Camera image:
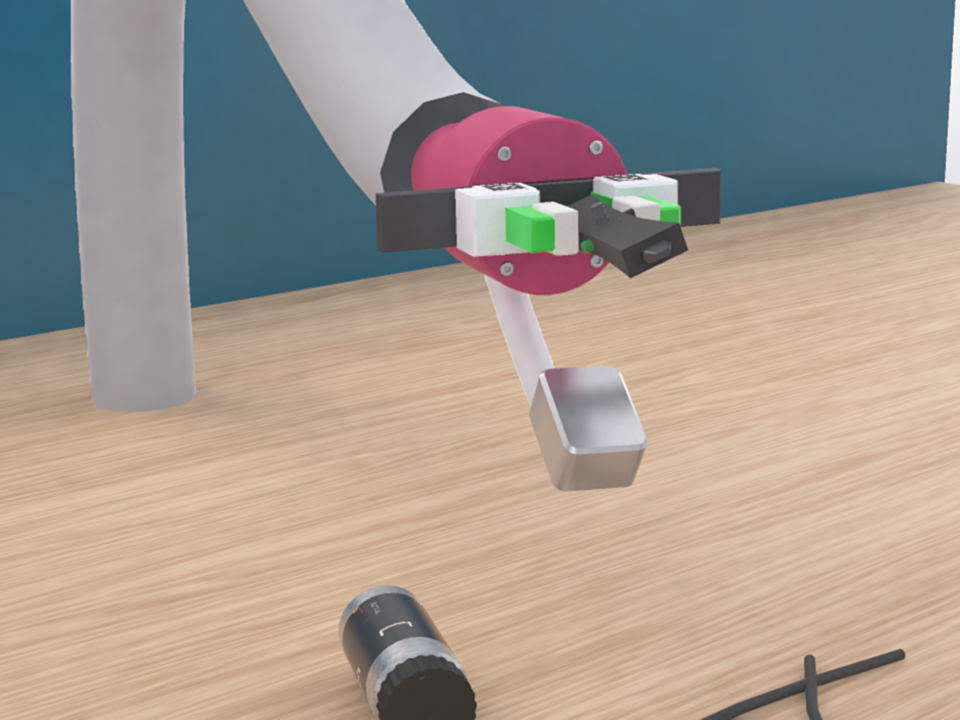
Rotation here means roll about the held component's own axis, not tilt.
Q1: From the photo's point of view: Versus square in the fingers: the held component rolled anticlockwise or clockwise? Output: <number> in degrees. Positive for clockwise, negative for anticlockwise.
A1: -20.0
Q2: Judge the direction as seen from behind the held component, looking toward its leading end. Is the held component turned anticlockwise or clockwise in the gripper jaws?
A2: clockwise
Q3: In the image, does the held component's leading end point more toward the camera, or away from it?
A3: toward
